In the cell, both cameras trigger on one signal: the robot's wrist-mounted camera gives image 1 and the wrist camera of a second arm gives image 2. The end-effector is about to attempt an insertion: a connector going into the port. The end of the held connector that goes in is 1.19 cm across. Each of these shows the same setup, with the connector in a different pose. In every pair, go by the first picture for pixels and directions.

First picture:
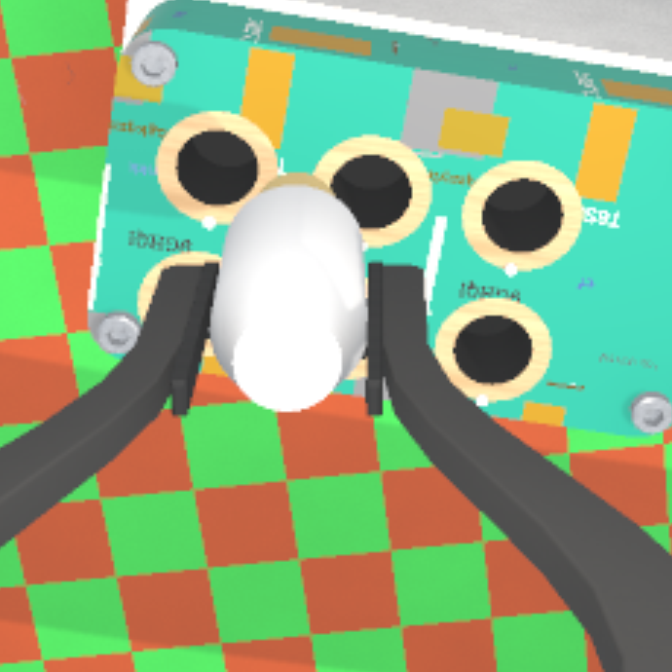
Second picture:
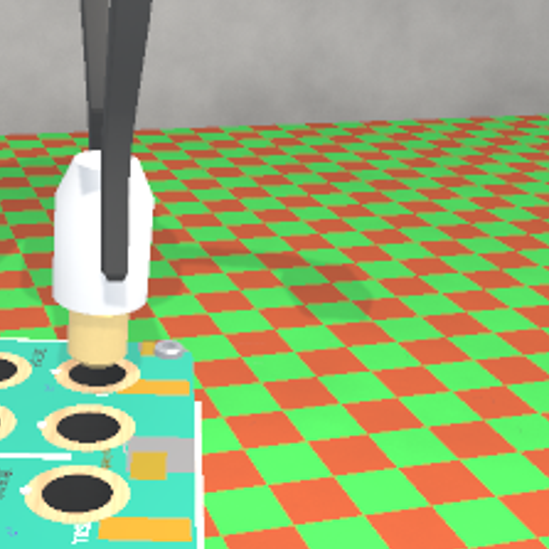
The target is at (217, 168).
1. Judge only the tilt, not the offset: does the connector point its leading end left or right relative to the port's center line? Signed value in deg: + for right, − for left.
-2

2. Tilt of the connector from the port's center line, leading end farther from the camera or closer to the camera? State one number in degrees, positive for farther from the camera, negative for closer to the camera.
3

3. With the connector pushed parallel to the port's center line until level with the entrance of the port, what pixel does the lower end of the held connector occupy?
(301, 176)

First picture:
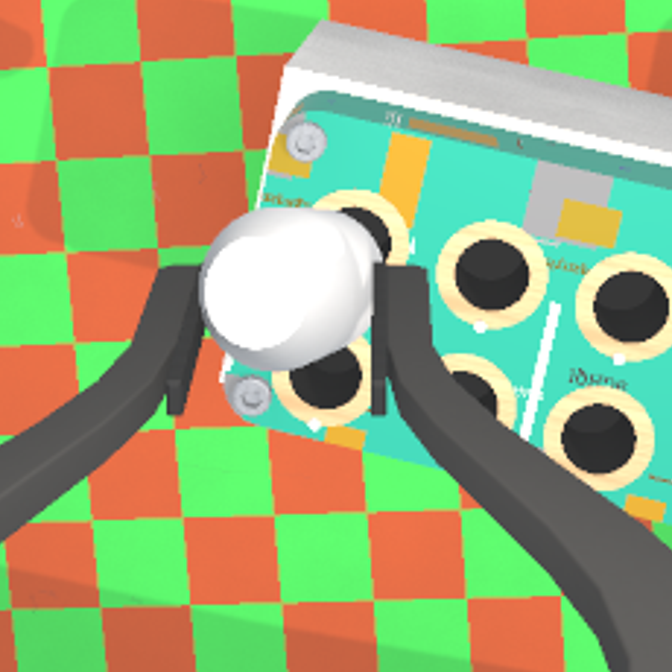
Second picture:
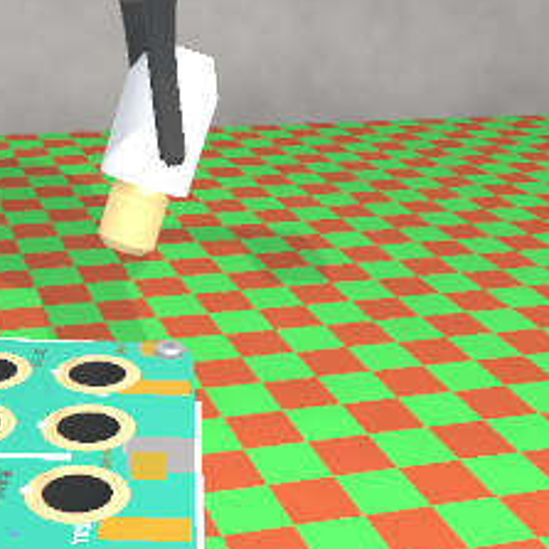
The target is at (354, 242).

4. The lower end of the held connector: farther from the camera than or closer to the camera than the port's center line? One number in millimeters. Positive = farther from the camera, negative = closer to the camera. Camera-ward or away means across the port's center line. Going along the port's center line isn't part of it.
-5.3

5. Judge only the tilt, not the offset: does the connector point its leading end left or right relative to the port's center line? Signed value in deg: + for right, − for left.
12

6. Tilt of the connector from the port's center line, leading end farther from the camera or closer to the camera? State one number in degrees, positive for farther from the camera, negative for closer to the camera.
16

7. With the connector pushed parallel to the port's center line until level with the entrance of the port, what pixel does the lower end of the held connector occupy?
(358, 211)

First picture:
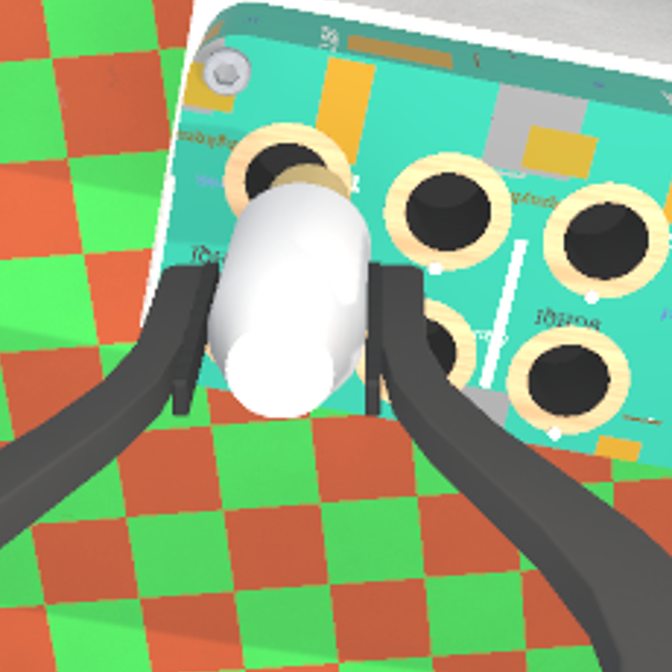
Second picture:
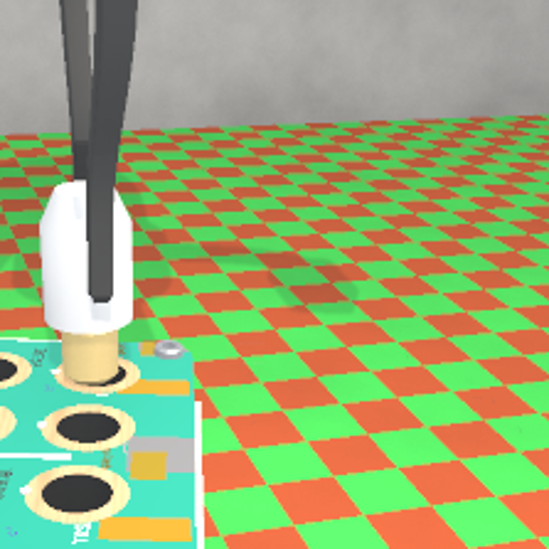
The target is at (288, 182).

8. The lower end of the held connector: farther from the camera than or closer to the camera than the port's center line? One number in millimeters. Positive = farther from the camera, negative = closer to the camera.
1.2

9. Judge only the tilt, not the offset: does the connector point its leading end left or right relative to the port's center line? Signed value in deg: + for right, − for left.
1

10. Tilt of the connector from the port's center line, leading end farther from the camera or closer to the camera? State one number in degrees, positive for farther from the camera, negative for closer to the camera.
-2

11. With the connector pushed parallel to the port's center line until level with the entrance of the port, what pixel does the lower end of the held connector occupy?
(310, 193)

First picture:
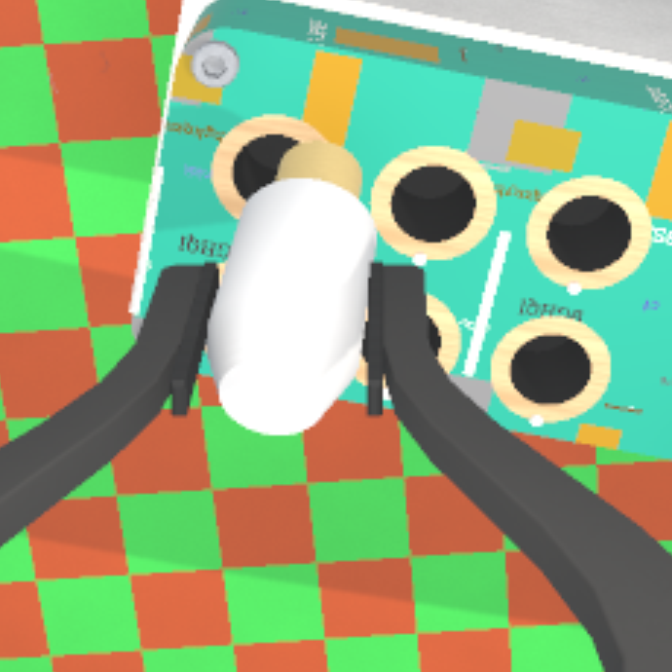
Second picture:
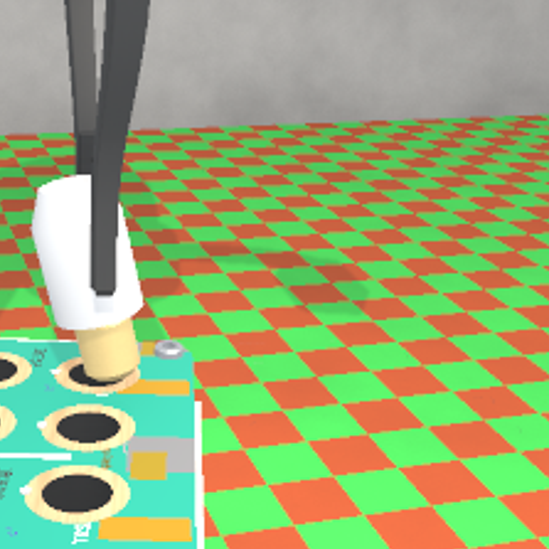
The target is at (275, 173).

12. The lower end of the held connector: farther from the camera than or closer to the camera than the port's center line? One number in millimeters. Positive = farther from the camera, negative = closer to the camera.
-3.8

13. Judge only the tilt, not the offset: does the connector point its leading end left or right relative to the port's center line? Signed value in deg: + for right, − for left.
3

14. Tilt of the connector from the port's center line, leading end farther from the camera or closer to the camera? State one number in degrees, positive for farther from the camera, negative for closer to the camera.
-13

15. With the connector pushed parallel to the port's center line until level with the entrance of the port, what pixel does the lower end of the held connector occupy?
(323, 156)

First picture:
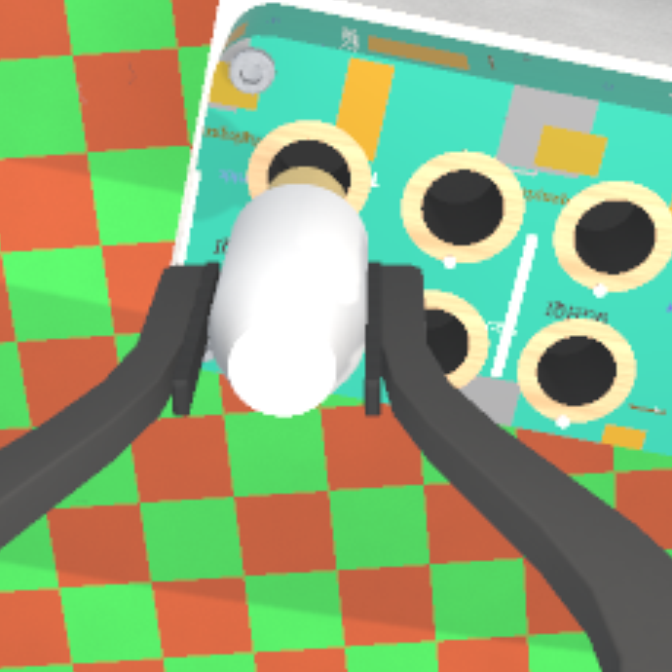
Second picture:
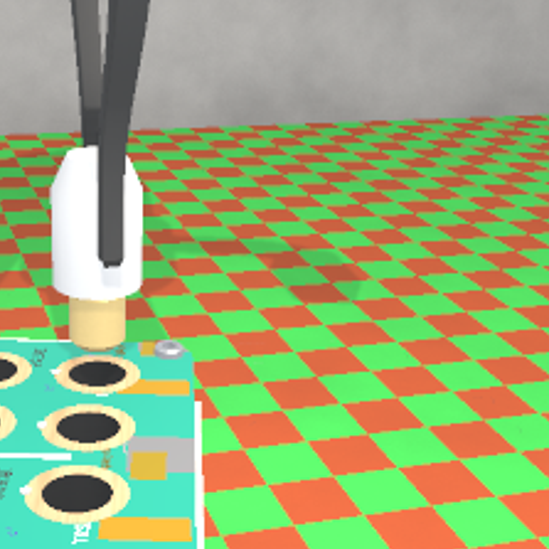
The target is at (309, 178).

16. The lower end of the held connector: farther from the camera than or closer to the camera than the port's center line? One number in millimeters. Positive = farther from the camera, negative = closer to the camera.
0.0

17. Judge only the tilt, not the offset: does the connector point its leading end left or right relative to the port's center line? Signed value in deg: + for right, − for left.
0

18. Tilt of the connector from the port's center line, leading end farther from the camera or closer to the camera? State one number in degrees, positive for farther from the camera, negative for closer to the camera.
0

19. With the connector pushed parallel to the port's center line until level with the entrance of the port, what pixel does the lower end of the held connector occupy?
(309, 178)

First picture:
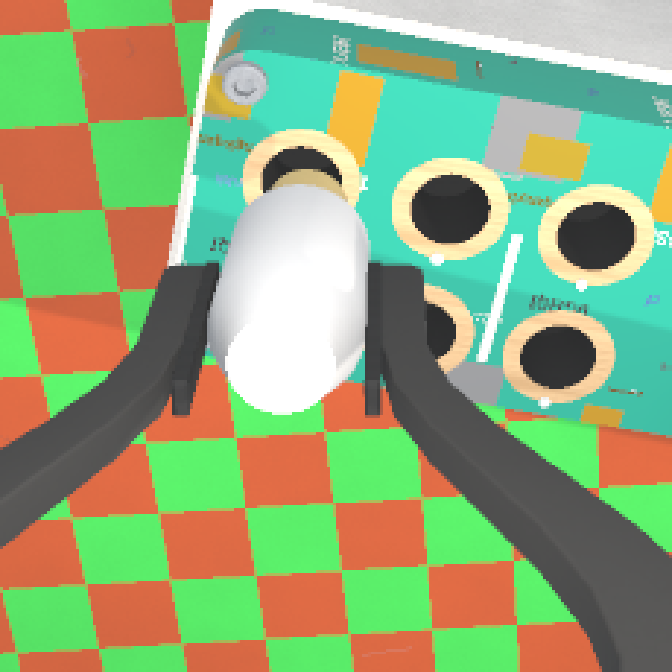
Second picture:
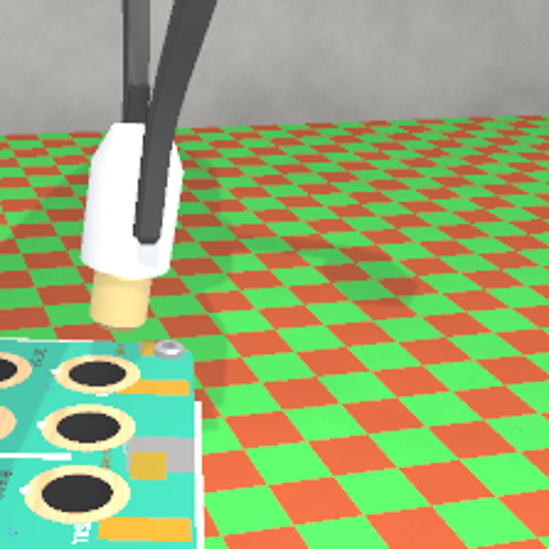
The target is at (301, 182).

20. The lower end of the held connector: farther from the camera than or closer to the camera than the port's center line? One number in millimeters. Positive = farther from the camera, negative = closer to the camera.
-4.1

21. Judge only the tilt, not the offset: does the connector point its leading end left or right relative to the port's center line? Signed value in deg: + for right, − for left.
1

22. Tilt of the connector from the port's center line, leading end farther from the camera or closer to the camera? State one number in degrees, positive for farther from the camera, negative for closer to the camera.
7

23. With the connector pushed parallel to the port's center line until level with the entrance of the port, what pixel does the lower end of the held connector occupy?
(313, 160)
